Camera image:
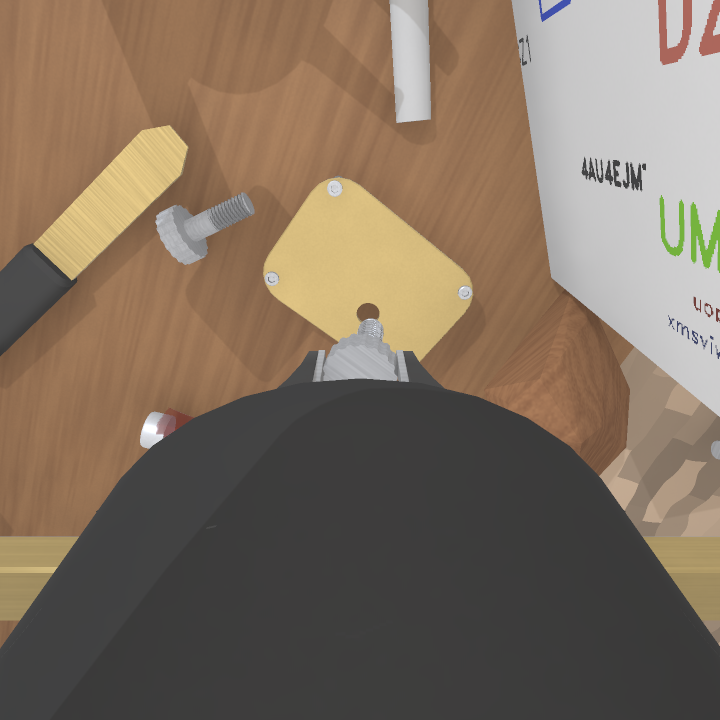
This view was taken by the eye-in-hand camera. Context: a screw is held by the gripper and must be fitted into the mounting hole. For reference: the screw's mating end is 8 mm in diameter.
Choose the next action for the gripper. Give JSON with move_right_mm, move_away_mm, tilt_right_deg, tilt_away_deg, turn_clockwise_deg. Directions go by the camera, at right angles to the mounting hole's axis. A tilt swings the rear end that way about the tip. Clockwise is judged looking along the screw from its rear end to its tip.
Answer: {"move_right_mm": -1.2, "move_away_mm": 3.6, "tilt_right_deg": 5, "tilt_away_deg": -3, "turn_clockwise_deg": 0}
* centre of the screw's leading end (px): (371, 329)
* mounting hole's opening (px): (368, 314)
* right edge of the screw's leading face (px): (383, 330)
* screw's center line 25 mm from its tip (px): (361, 369)
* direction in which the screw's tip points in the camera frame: [0.12, -0.48, 0.87]
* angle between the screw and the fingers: 8 degrees
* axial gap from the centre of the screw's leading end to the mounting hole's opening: 23.7 mm
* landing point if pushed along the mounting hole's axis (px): (371, 304)
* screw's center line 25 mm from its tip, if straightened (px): (370, 365)
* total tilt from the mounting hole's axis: 6 degrees
